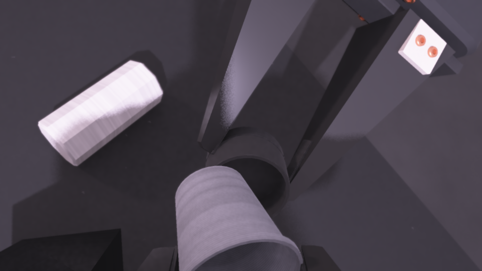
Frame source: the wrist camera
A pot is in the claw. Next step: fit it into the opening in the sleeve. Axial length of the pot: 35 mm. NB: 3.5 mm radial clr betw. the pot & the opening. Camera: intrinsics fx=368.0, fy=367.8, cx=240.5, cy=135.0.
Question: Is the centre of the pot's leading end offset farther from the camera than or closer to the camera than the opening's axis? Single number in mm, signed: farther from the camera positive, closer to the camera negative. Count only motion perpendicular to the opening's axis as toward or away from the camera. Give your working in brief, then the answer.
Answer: Leading end at x=211, y=193, opening at x=246, y=192
Gap along the axis ≈ 16.0 mm
Pushed straight in, it lands at x=213, y=167
Its miss has a component of 23.9 px closer to the camera
Scale that way ≈ 2.18 px/mm
Offset = 23.9 / 2.18 = 11.0 mm
Answer: -11.0

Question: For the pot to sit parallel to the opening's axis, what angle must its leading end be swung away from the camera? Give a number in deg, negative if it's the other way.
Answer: 8

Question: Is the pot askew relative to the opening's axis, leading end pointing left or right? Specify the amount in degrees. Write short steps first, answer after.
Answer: Leading end at x=211, y=193
30 mm back along its center line: x=237, y=269
If it were straight, that would be at x=204, y=263
The difference has a component of 32.5 px right
At about 3.76 px/mm, that's 32.5 / 3.76 = 8.6 mm
Its tail end leans asin(8.6 / 30) = 17° that way, so its leading end points left
Answer: Left, 17°
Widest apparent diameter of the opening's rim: 80 px
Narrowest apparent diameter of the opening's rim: 64 px
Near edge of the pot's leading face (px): x=211, y=166
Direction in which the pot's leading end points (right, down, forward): [-0.30, -0.56, 0.77]
